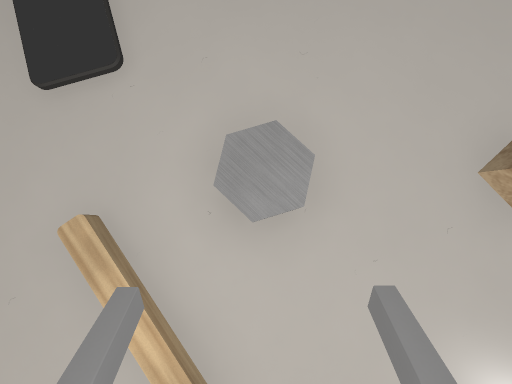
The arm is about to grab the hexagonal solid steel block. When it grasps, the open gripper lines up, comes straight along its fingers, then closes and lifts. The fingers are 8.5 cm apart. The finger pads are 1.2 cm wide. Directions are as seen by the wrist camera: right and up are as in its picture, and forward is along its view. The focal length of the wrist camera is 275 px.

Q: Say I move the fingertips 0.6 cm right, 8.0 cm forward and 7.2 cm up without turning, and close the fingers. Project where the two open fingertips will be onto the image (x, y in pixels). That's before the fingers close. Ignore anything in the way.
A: [201, 142] and [328, 141]

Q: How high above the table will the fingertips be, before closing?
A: 2.5 cm

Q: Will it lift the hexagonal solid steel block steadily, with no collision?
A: No.
